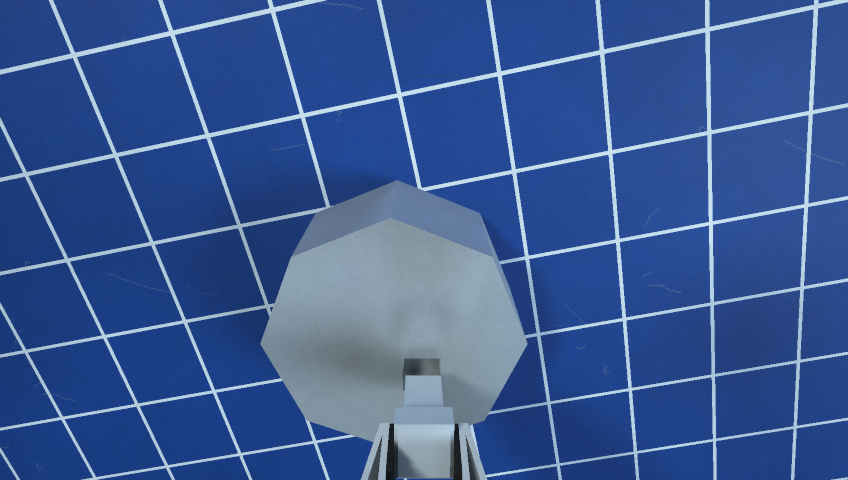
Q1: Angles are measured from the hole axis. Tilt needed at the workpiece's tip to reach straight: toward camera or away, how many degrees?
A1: Toward, 10.0°
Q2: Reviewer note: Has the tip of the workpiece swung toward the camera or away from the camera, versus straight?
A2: The tip has swung 10.0° away from the camera.
